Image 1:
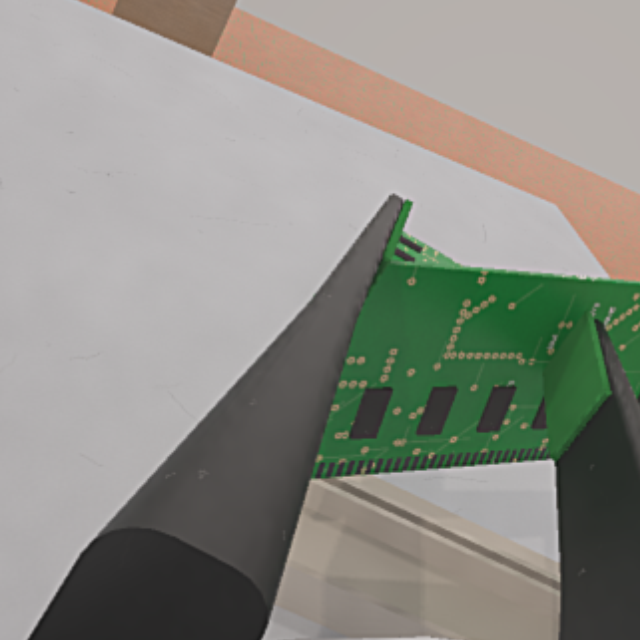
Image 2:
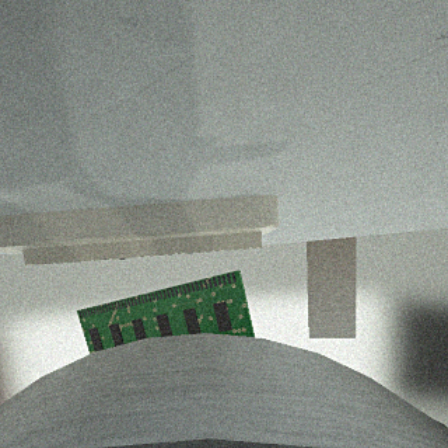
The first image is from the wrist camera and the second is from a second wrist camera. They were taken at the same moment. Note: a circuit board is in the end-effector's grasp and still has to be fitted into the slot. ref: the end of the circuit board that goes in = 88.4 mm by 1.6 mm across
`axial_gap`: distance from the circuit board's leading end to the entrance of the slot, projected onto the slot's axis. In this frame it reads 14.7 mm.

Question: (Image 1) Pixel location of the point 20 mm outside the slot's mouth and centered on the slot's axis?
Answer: (495,464)
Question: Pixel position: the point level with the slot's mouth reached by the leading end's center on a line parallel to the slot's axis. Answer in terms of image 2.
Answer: (142,257)
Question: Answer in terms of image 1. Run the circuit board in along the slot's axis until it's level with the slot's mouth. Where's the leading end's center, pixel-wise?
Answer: (459,512)
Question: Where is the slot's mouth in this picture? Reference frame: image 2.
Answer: (144,256)
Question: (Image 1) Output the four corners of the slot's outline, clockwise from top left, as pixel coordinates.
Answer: (263,443), (623,612), (625,621), (259,451)
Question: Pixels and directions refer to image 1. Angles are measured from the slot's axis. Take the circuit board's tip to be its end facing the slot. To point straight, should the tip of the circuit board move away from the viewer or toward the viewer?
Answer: toward
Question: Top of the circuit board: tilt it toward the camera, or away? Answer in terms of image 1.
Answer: Away
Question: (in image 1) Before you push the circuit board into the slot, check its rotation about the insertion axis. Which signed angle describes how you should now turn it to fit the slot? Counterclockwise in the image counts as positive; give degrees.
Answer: -30°
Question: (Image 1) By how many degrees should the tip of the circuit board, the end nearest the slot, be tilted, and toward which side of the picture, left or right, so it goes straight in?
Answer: 9° to the left
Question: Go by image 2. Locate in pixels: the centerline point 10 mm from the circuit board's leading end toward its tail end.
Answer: (152,316)
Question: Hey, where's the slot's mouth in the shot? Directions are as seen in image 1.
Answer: (449,535)
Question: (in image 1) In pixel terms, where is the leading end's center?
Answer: (491,462)
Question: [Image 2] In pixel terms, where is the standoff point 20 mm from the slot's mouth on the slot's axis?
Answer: (149,307)
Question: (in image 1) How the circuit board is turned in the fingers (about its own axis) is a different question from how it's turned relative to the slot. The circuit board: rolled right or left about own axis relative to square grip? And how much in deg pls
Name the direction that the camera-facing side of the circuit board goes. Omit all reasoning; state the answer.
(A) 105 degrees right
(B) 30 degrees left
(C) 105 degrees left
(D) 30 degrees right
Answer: D
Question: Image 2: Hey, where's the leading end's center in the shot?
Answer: (146,293)
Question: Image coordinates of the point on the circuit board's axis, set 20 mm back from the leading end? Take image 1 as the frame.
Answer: (523,386)
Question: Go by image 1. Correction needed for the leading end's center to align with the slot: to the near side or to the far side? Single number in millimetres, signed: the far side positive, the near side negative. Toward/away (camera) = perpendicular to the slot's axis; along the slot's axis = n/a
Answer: -8
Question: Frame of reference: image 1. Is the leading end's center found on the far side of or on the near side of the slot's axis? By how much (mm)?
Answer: Far side, 8 mm
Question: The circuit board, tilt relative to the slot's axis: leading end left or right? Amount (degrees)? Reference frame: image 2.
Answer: Left, 9 degrees
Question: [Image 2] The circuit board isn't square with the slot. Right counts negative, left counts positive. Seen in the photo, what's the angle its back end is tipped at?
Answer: -9°
